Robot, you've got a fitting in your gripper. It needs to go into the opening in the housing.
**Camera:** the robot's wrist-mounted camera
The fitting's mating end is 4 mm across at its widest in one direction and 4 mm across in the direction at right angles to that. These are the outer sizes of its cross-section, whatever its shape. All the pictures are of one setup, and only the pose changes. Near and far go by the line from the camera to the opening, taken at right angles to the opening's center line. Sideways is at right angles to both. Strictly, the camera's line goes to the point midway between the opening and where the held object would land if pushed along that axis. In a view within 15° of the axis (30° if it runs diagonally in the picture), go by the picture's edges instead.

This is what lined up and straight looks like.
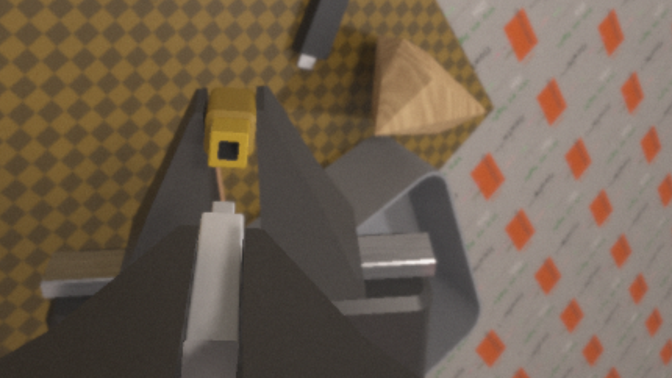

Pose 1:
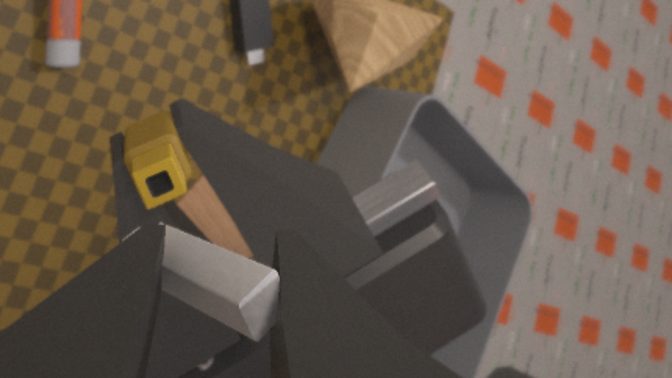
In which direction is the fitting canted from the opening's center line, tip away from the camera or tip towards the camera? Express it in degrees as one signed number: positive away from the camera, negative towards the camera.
+10.5

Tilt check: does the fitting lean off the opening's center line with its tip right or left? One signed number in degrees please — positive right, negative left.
-28.3
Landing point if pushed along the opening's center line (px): (134, 210)

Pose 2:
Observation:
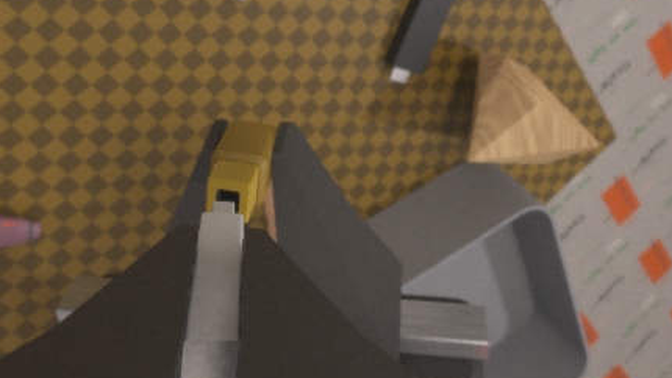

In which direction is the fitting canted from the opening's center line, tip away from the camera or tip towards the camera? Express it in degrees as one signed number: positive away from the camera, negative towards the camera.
+4.9

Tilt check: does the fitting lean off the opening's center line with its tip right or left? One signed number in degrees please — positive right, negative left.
-10.2
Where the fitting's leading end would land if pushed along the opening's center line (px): (227, 201)

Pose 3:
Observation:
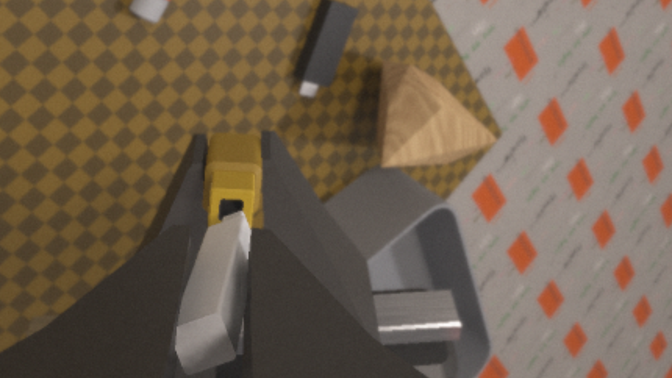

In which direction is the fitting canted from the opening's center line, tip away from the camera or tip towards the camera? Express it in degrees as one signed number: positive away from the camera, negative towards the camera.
+6.2

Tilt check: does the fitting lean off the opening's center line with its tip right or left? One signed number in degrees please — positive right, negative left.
+5.8
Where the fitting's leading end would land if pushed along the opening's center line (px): (236, 210)

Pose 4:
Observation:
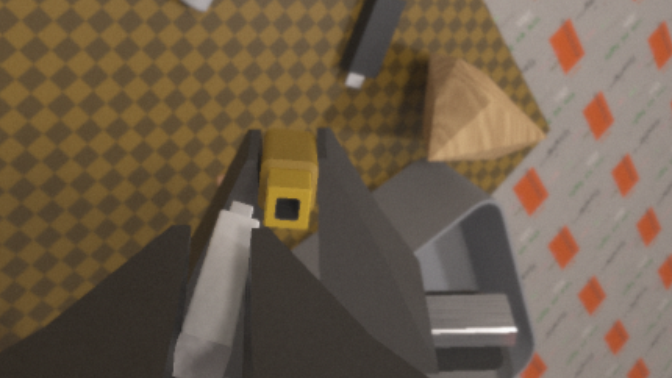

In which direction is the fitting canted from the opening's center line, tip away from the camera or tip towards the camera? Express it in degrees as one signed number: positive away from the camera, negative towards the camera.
+0.2

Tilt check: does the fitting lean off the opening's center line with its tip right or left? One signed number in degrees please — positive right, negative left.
+3.9
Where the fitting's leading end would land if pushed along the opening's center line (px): (241, 207)

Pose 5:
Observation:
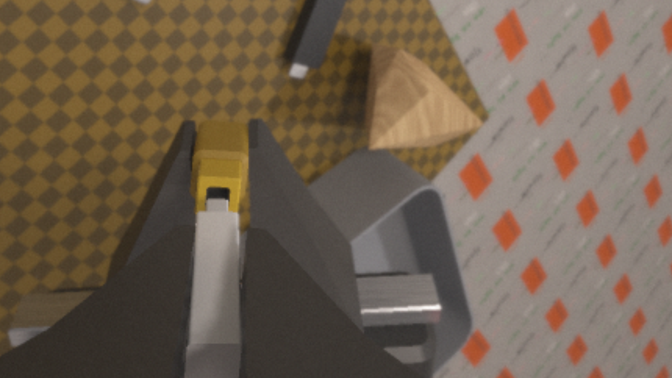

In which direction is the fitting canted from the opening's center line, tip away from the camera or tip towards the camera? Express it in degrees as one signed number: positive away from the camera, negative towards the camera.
-1.0

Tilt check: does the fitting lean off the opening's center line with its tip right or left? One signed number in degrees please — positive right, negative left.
-1.8
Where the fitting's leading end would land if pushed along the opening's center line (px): (218, 186)

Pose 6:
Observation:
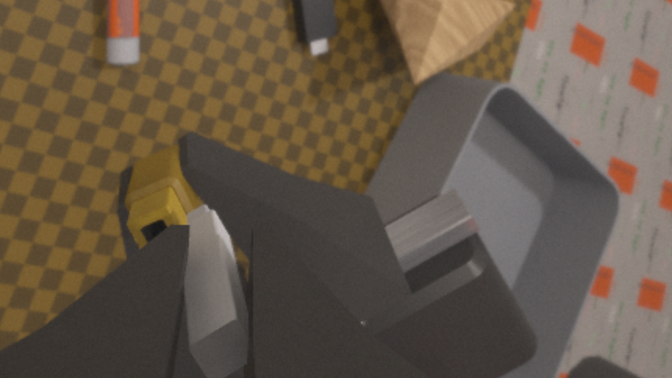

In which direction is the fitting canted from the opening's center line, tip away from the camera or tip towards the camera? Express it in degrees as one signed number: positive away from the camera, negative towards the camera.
+3.5

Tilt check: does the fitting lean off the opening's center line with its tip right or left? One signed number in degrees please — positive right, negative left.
-6.4
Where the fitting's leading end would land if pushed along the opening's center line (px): (201, 212)

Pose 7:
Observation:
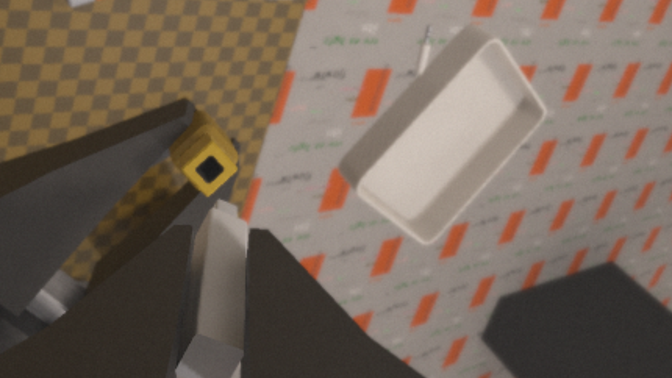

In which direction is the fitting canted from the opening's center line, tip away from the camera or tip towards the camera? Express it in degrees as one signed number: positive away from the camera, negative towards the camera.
-6.0

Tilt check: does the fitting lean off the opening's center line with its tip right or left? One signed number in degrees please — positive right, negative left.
+13.4
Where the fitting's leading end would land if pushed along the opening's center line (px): (213, 185)
